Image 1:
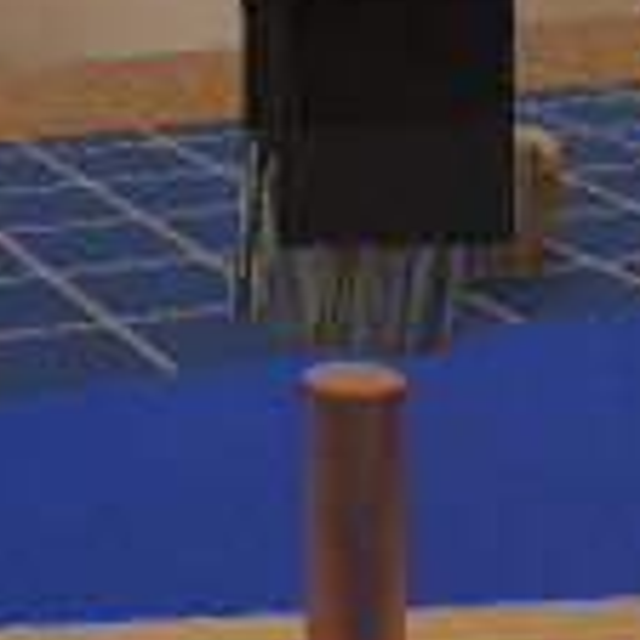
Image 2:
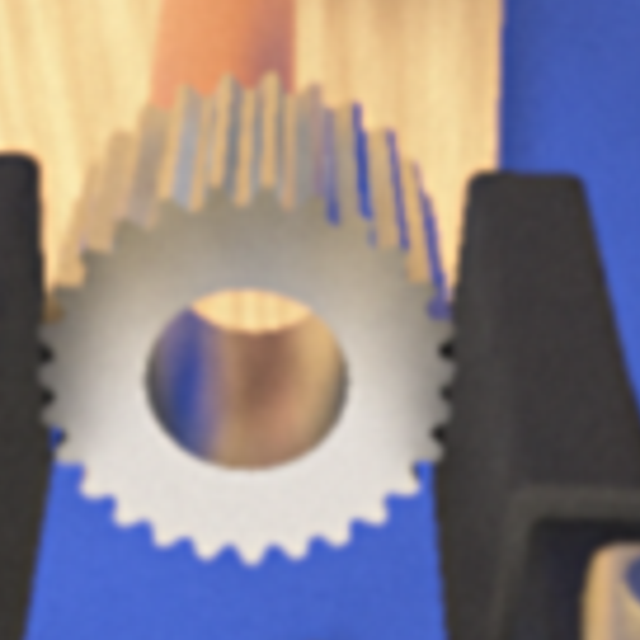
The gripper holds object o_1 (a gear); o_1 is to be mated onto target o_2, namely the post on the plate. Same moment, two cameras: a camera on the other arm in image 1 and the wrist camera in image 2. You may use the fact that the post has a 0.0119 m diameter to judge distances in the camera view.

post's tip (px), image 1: (353, 378)
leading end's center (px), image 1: (339, 318)
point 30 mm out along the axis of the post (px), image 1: (351, 136)
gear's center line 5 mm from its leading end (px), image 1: (345, 278)
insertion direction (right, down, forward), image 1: [0.03, 0.99, 0.13]
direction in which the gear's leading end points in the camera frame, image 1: [-0.12, 0.99, 0.13]
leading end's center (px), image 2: (253, 251)
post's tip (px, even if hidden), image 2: (217, 165)
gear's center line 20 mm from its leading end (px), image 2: (246, 383)
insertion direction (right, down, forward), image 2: [0.01, -0.63, 0.78]
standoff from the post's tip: 8.5 mm
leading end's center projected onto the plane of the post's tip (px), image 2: (255, 190)
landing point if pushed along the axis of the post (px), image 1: (340, 386)

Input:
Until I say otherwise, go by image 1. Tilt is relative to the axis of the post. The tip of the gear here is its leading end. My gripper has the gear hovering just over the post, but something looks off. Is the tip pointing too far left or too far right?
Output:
Too far left.

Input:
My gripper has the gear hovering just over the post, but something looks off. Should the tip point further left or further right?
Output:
Further right.

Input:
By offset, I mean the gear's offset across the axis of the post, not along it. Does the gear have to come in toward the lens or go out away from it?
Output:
out

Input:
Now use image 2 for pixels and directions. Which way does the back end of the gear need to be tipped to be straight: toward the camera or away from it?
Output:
The back end needs to be tipped away from the camera.

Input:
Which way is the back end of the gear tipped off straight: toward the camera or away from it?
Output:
The back end is tipped toward the camera.
